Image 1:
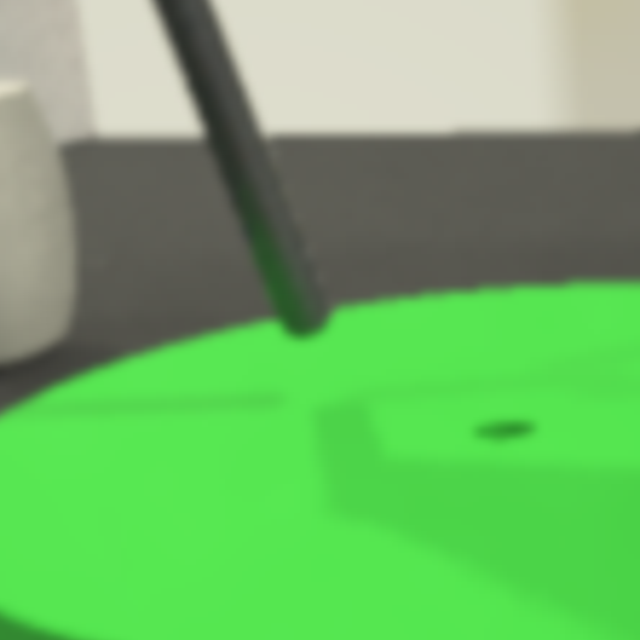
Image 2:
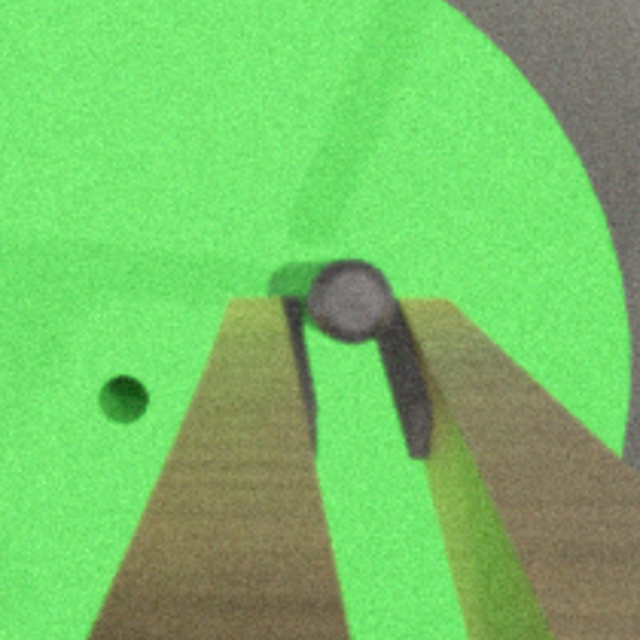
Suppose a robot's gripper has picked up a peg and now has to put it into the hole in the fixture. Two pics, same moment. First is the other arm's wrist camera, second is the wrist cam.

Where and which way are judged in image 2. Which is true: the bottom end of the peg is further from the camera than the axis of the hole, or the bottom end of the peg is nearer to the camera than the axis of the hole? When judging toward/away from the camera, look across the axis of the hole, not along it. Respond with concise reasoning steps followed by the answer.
Image 2: tip at (292, 289), hole at (123, 399)
Image 1: tip at (311, 332), hole at (504, 430)
Let g be the gap along the axis, d the offset away from image 2's camera, and s the offset to the right in image 2
s ≈ 24.9 mm
In image 2 it looks -17.4 mm out along the axis: 0.35 g + 0.92 d - 0.17 s = -17.4
In image 1 it looks 14.9 mm out along the axis: 0.95 g + 0.09 d + 0.3 s = 14.9
Solving: g = 9.5 mm, d = -17.9 mm
Final answer: nearer
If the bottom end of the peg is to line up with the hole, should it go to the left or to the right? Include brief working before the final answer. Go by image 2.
Tip at (292, 289), hole at (123, 399)
Gap along the axis ≈ 9.6 mm
Pushed straight in, it lands at (287, 271)
Its miss has a component of 170.5 px to the right
Scale that way ≈ 6.84 px/mm
Offset = 170.5 / 6.84 = 24.9 mm
Final answer: left
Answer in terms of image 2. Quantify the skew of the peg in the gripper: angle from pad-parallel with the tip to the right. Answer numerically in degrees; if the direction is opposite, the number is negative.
1
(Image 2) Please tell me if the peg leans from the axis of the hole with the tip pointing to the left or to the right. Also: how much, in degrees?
0 deg
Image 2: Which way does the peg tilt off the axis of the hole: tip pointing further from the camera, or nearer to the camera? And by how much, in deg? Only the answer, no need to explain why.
15 deg further
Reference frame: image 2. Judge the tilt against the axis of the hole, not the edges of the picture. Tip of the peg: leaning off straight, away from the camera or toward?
Away
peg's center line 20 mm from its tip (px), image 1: (257, 193)
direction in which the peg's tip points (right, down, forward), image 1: [0.37, 0.87, 0.32]
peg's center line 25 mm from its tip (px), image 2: (307, 292)
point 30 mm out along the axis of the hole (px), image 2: (112, 485)
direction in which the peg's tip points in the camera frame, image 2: [0.02, 0.16, 0.99]
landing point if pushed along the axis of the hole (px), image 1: (319, 400)
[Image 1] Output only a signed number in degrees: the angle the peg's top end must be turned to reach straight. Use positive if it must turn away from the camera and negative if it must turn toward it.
3
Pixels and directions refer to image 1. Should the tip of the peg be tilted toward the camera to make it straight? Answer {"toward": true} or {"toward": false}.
{"toward": true}
